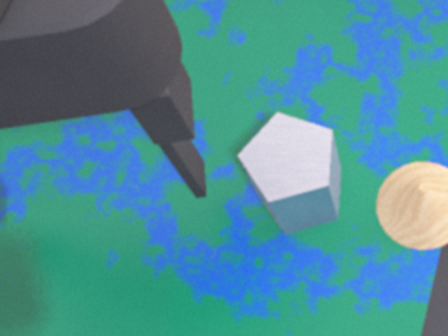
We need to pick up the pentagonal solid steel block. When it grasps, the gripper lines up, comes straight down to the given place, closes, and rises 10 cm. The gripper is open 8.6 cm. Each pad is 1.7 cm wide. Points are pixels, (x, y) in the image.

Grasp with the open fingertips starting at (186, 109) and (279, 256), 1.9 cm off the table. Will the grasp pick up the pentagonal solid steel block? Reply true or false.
false
